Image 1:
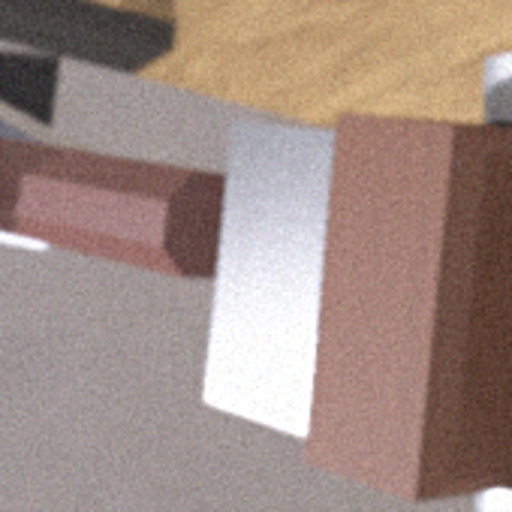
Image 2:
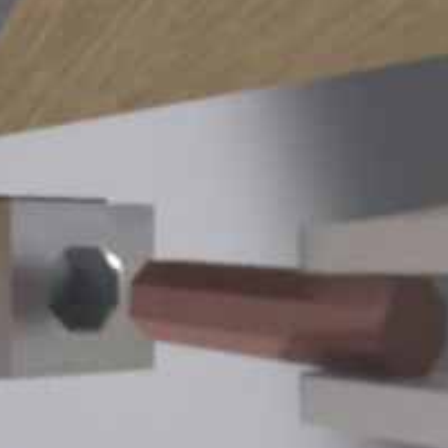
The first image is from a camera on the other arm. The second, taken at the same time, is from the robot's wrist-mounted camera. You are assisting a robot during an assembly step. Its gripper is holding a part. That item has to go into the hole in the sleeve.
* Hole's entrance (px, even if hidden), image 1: x=324, y=260
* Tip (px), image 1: x=205, y=225
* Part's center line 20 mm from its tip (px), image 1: x=77, y=199
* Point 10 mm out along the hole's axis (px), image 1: x=249, y=243
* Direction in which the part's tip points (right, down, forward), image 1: [0.67, 0.13, -0.73]
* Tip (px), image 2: x=160, y=299
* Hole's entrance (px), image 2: x=85, y=288
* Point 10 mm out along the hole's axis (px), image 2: x=129, y=289
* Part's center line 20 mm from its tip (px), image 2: x=270, y=311
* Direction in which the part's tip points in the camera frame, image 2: [-0.59, -0.05, 0.81]
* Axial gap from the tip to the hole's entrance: 15.3 mm
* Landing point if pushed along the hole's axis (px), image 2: x=91, y=296
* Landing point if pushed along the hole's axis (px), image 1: x=315, y=249

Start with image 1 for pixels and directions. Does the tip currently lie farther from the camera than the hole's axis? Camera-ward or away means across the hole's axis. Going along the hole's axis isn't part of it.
No

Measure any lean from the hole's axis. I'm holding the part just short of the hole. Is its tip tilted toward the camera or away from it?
Away from the camera.

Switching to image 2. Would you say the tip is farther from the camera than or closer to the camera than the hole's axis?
Farther

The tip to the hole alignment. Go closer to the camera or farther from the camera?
Closer
